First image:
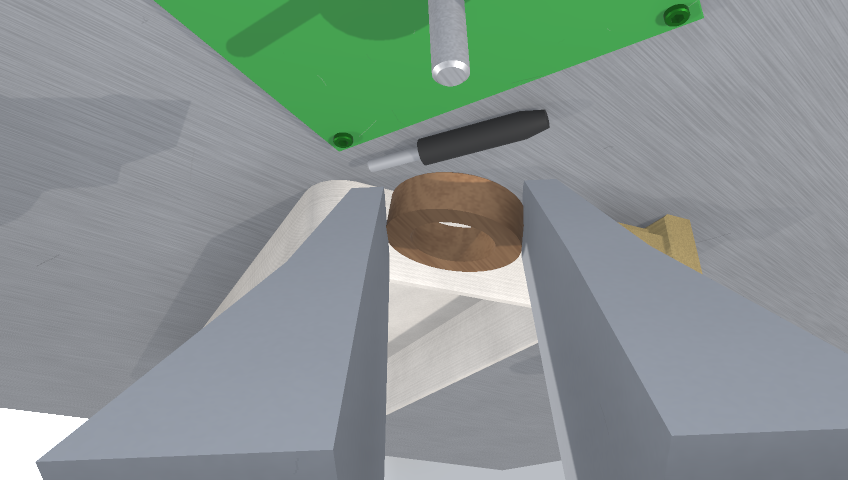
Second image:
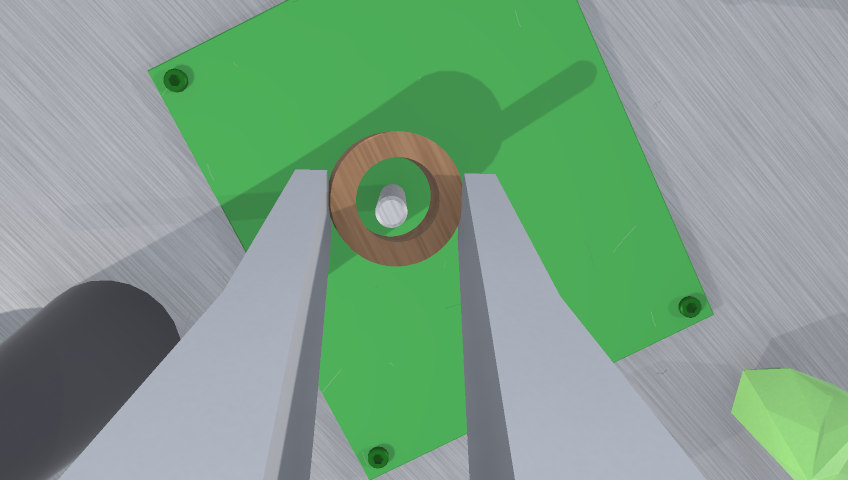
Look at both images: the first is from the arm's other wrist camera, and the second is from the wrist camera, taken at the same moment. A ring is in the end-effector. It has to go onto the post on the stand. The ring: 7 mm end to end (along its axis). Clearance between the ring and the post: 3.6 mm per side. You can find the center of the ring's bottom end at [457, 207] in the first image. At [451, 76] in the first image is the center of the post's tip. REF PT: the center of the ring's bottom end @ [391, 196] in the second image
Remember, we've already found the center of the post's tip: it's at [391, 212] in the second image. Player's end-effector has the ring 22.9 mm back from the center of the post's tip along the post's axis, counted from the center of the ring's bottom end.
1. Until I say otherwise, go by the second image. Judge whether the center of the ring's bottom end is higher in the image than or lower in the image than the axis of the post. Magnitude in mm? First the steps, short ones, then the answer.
Leading end at [391, 196], post at [391, 212]
Gap along the axis ≈ 22.9 mm
Pushed straight on, it lands at [392, 187]
Its miss has a component of 24.9 px toward the top of the picture
Scale that way ≈ 4.88 px/mm
Offset = 24.9 / 4.88 = 5.1 mm
=> 5.1 mm higher
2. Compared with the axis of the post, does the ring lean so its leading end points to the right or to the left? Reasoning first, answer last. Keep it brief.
Leading end at [391, 196]
10 mm back along its center line: [402, 201]
If it were straight, that would be at [390, 201]
The difference has a component of 11.5 px to the right
At about 6.39 px/mm, that's 11.5 / 6.39 = 1.8 mm
Its rear end leans asin(1.8 / 10) = 10° that way, so its leading end points to the left
=> Left
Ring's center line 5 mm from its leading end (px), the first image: [453, 234]
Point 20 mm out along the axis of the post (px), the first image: [457, 175]
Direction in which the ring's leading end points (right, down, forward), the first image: [0.15, -0.89, 0.44]
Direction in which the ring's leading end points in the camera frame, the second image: [-0.22, -0.14, 0.97]
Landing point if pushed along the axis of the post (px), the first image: [450, 95]
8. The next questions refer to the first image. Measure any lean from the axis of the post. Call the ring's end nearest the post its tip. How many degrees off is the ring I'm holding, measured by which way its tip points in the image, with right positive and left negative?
10°
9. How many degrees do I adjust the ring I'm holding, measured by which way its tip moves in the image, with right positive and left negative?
-10°
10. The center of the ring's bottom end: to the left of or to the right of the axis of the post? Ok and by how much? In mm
0.3 mm left
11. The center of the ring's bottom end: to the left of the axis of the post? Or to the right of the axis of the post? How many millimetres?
0.3 mm left
